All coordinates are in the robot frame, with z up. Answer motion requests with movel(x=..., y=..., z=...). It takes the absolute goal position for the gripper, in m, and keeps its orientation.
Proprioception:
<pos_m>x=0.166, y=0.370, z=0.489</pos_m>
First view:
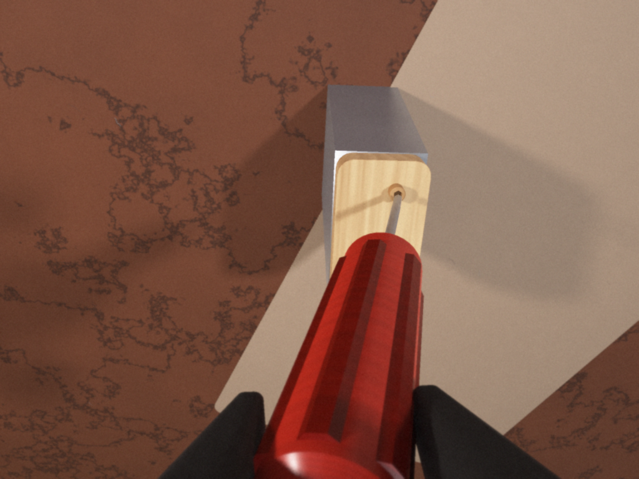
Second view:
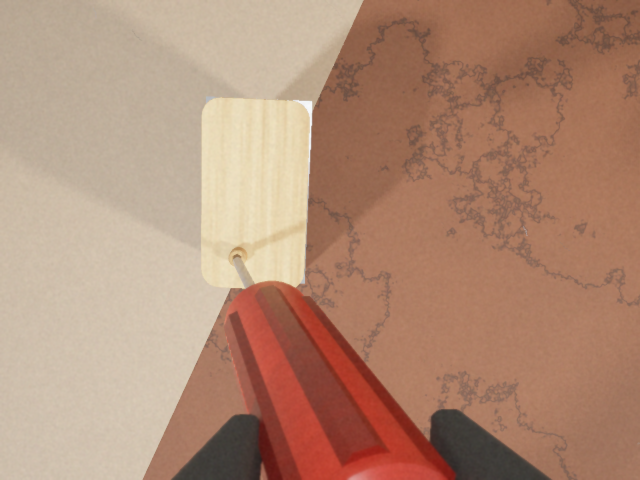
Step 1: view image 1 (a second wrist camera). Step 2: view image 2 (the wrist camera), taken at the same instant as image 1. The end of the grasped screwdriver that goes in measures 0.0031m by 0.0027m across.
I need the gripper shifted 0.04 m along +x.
movel(x=0.206, y=0.370, z=0.489)
